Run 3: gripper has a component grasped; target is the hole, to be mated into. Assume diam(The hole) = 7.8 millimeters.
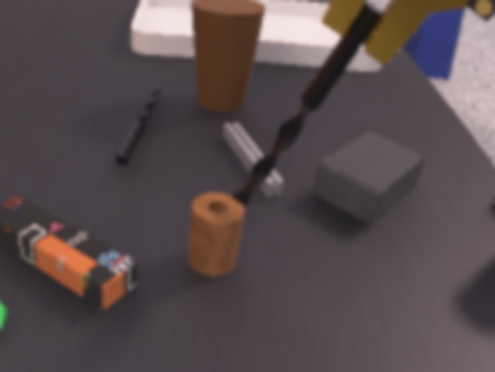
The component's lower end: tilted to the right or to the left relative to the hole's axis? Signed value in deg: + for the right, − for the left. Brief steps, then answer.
Lower end at (239,200)
50 mm back along its center line: (312,98)
If it were straight, that would be at (254,73)
The difference has a component of 59.4 px to the right
At about 3.07 px/mm, that's 59.4 / 3.07 = 19.3 mm
Its rear end leans asin(19.3 / 50) = 23° that way, so its lower end points to the left
Final answer: -23
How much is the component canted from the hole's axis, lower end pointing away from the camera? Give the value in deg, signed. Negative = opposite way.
6
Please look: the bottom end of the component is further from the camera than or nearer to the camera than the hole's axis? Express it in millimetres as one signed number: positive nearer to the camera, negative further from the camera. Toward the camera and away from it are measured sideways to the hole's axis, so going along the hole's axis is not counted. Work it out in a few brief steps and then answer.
Lower end at (239,200), hole at (218,206)
Gap along the axis ≈ 4.8 mm
Pushed straight in, it lands at (237,211)
Its miss has a component of 1.6 px nearer to the camera
Scale that way ≈ 1.54 px/mm
Offset = 1.6 / 1.54 = 1.0 mm
Final answer: 1.0
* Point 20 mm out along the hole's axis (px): (223,161)
